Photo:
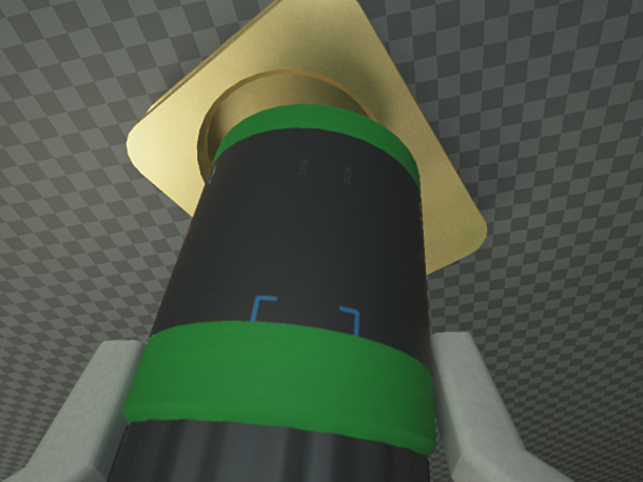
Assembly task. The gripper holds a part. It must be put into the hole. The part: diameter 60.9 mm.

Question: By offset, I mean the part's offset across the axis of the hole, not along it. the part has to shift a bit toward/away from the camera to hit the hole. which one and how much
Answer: away, 5.9 mm

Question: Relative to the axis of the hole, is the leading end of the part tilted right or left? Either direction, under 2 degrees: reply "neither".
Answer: Right

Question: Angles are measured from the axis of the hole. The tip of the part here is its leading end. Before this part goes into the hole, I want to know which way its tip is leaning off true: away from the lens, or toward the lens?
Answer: Toward the lens

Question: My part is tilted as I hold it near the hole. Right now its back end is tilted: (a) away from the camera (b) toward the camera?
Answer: a

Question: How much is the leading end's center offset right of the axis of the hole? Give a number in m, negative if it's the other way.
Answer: 0.0083

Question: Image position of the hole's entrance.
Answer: [293, 166]

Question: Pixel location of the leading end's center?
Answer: [317, 182]

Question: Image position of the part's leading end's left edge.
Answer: [224, 171]

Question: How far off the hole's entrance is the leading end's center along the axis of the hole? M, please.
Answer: 0.0202 m

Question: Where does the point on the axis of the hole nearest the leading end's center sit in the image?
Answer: [290, 197]

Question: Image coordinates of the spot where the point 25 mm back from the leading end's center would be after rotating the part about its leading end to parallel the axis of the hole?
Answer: [317, 234]

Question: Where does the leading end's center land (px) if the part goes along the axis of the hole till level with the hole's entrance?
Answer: [317, 152]
